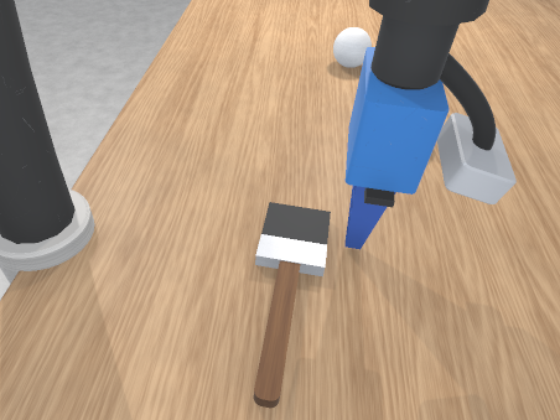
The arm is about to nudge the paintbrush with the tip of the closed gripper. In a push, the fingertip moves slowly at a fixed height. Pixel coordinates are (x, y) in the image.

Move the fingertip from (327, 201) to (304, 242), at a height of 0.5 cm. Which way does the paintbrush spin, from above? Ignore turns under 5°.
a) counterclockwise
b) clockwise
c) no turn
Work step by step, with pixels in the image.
In the image, it goes mostly down.
The center of mass is at (289, 265).
The push's line passes through the center of mass.
Pushing down, through the center of mass, slides it with almost no turn.
Answer: c
